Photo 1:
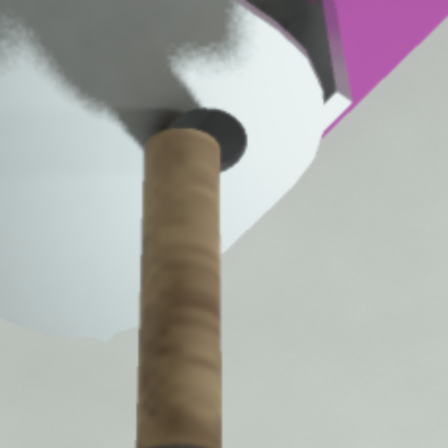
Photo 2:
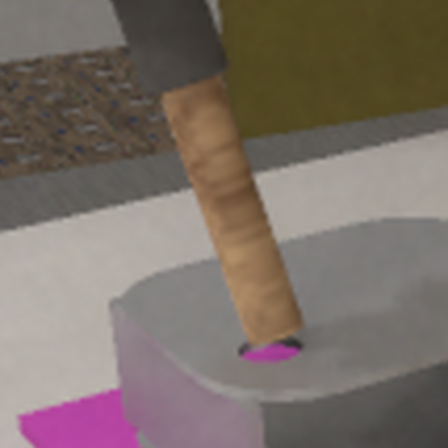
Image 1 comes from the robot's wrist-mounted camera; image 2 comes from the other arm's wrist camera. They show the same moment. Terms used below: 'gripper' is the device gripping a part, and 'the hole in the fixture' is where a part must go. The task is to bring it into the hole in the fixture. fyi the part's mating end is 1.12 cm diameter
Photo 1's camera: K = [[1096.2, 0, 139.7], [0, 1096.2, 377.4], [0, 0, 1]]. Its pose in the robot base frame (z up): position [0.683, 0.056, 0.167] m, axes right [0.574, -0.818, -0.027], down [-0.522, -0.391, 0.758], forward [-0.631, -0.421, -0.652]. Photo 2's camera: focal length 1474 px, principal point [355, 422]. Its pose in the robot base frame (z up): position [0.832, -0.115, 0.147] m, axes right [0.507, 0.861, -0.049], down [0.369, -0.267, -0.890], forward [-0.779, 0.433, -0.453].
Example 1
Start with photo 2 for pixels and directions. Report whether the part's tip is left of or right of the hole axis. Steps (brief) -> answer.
Tip at [276, 332], hole at [270, 348]
Gap along the axis ≈ 1.7 mm
Pushed straight in, it lands at [277, 341]
Its miss has a component of 7.2 px right
Scale that way ≈ 5.35 px/mm
Offset = 7.2 / 5.35 = 1.3 mm
Answer: Right
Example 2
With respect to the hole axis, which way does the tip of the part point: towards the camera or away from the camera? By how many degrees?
Towards, 8°
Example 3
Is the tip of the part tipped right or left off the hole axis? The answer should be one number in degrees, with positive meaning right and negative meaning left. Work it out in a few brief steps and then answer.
Tip at [276, 332]
50 mm back along its center line: [185, 73]
If it were straight, that would be at [255, 66]
The difference has a component of 71.6 px left
At about 5.75 px/mm, that's 71.6 / 5.75 = 12.5 mm
Its rear end leans asin(12.5 / 50) = 14° that way, so its tip points right
Answer: 14
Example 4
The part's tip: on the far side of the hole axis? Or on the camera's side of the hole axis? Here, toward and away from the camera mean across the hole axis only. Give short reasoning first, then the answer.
Photo 2: tip at [276, 332], hole at [270, 348]
Photo 1: tip at [181, 151], hole at [205, 142]
Let g be the gap along the axis, d the offset away from photo 2's camera, and s the offset to the right in photo 2
s ≈ 1.3 mm
In photo 2 it looks 2.9 mm out along the axis: 0.91 g + 0.4 d = 2.9
In photo 1 it looks -3.6 mm across the axis (right is positive): -0.9 d - 0.43 s = -3.6
Solving: g = 1.7 mm, d = 3.4 mm
Answer: Far side
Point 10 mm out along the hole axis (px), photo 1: [206, 186]
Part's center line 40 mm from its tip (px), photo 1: [179, 403]
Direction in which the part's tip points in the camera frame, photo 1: [0.02, -0.91, 0.41]
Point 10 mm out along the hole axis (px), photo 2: [266, 299]
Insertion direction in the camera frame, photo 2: [0.05, 0.89, 0.45]
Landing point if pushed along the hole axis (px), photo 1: [181, 144]
